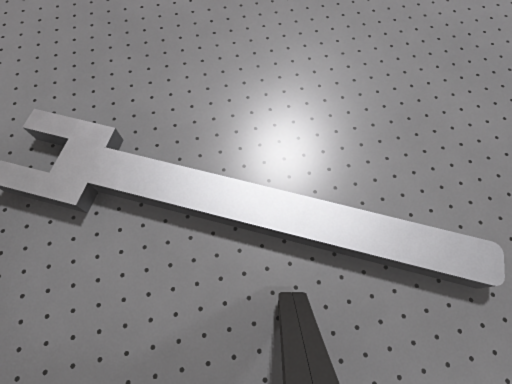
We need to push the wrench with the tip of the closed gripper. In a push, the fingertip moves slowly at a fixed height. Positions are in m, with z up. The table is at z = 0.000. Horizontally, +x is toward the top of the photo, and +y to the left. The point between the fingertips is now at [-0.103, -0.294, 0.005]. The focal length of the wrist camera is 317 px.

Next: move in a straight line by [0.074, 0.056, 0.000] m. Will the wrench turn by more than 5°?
No
